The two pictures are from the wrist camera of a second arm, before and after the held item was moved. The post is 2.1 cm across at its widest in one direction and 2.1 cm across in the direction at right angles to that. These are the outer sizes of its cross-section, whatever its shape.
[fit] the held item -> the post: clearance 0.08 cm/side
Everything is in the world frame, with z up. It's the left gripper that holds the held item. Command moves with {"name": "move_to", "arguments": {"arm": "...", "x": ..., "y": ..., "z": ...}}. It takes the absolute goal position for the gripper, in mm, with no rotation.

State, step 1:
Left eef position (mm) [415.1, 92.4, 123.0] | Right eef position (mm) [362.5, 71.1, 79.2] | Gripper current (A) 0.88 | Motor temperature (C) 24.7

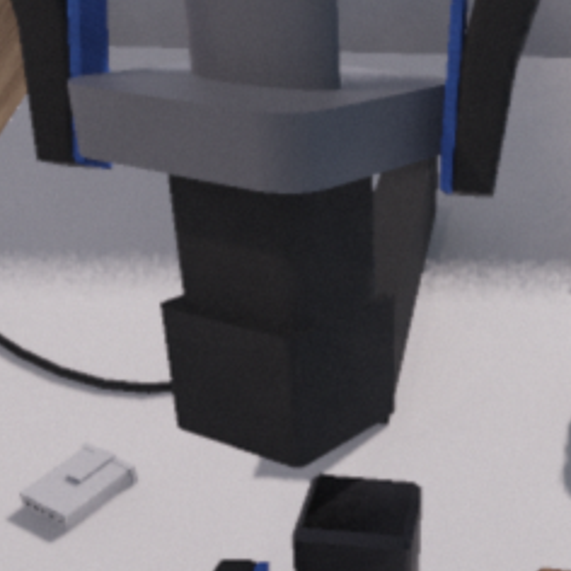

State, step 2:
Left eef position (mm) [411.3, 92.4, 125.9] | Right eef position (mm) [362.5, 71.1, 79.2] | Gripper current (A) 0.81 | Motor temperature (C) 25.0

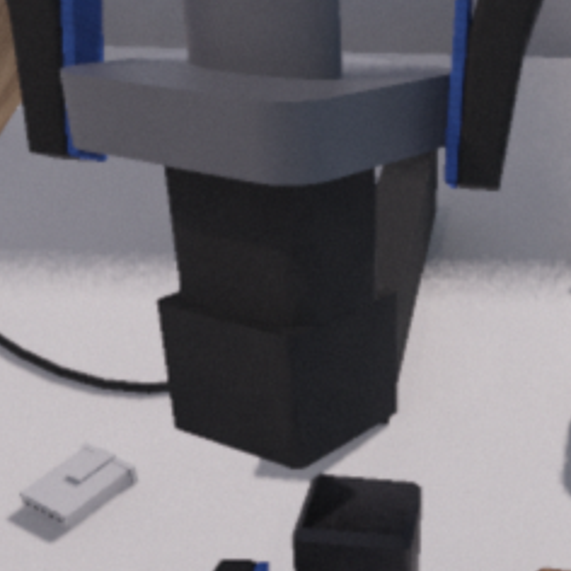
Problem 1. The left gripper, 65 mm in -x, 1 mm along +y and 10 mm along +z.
{"name": "move_to", "arguments": {"arm": "left", "x": 346.3, "y": 93.4, "z": 135.9}}
